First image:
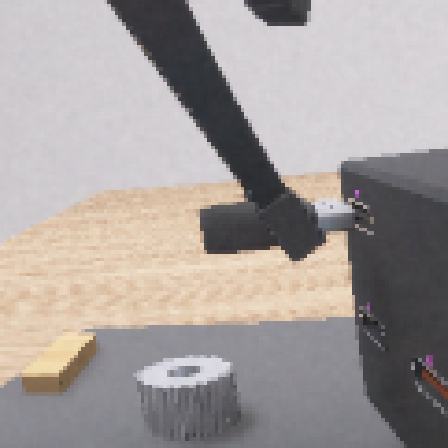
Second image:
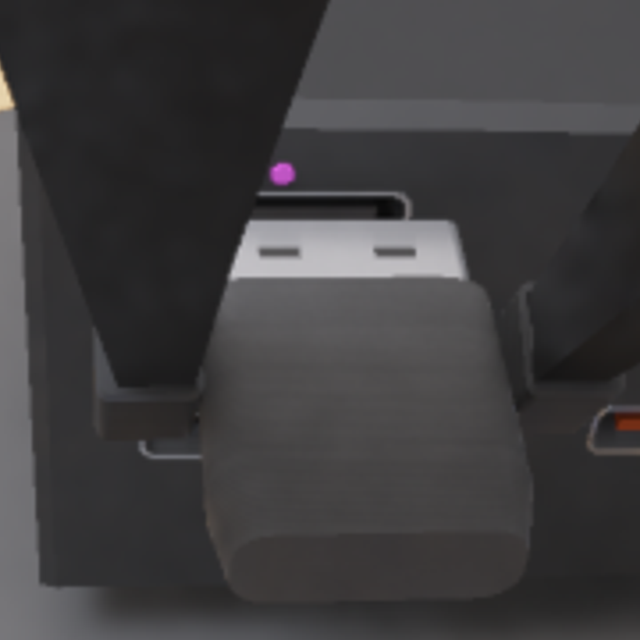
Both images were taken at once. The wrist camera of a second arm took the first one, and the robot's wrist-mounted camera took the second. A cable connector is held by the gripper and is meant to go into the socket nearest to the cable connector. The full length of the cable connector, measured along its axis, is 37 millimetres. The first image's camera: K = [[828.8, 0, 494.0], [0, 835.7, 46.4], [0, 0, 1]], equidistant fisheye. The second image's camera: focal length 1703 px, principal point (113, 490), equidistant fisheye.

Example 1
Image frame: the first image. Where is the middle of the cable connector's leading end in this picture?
(345, 213)

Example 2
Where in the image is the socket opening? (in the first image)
(360, 215)

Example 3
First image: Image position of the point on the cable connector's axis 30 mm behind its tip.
(230, 227)

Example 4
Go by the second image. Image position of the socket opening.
(277, 220)

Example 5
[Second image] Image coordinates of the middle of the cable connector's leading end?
(329, 242)

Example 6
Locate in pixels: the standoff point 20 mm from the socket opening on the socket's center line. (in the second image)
(298, 374)

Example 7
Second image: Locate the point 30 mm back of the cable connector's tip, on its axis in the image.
(368, 494)

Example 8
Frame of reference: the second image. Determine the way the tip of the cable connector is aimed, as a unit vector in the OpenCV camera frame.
[-0.02, -0.78, 0.63]

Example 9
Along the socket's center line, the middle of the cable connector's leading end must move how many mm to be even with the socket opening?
4.8 mm

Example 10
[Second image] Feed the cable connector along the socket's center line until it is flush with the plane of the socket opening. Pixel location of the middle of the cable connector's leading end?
(323, 207)

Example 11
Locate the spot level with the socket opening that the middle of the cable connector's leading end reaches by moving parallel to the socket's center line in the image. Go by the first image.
(363, 211)

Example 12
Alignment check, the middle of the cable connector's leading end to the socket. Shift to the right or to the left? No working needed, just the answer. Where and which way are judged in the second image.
Left

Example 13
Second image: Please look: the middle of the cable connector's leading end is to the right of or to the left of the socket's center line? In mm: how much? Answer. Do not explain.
Right, 4.4 mm

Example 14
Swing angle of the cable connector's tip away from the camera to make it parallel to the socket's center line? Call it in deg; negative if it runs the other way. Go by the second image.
0.0

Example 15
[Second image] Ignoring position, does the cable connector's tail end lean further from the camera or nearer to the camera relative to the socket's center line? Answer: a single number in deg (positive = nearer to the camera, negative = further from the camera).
0.0

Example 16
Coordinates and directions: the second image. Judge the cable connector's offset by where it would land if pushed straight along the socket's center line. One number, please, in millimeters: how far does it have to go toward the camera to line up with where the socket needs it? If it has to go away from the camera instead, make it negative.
-0.8 mm

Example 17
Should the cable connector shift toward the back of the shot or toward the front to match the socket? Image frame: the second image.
Toward the back

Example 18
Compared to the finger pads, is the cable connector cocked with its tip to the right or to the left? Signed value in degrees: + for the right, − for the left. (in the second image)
0.0
